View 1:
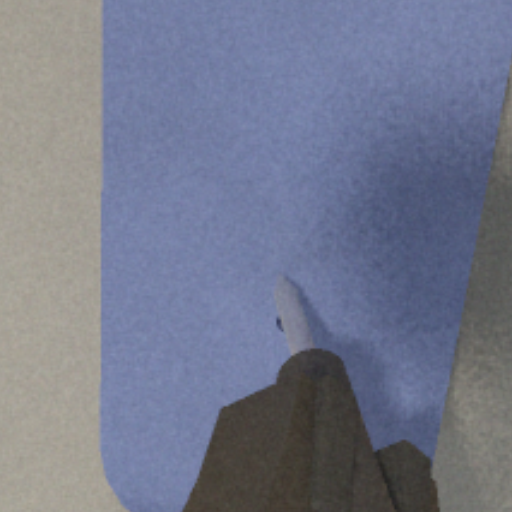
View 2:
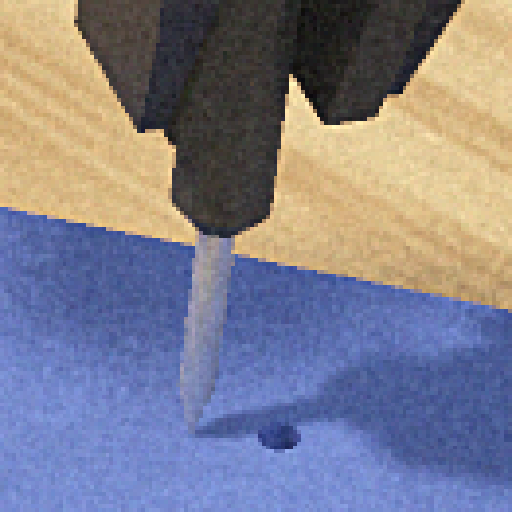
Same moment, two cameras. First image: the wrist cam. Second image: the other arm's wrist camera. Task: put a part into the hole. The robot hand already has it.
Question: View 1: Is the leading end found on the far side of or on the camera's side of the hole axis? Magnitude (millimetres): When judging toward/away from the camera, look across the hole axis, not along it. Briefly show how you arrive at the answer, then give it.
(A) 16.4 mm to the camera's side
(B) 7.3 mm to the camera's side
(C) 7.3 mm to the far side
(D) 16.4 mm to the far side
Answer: View 1: leading end at [279, 273], hole at [289, 322]
View 2: leading end at [190, 432], hole at [279, 436]
Let g be the gap along the axis, d the offset away from view 1's camera, and s the offset to the right in view 1
s ≈ -1.4 mm
In view 1 it looks -6.1 mm out along the axis: 0.53 g + 0.85 d + 0.01 s = -6.1
In view 2 it looks 0.1 mm out along the axis: 0.76 g - 0.11 d + 0.64 s = 0.1
Solving: g = 0.3 mm, d = -7.3 mm
So: B
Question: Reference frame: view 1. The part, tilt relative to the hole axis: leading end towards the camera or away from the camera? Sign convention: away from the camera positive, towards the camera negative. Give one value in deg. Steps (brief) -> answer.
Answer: If it were straight, the part would be seen about 30° from end-on
It's seen about 35° from end-on
Its rear end leans 35 - 30 = 5° away from the camera, so its leading end points towards the camera
So: -5
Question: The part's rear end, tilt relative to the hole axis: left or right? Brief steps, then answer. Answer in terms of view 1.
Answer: Leading end at [279, 273]
20 mm back along its center line: [309, 370]
If it were straight, that would be at [277, 361]
The difference has a component of 31.7 px right
At about 8.71 px/mm, that's 31.7 / 8.71 = 3.6 mm
Its rear end leans asin(3.6 / 20) = 10° that way, so its leading end points left
So: Right
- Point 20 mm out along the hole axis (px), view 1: [289, 412]
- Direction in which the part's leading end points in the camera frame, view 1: [-0.22, -0.66, 0.72]
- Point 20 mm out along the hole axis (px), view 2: [284, 240]
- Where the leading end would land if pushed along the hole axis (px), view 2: [190, 434]
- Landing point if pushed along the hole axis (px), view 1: [279, 273]
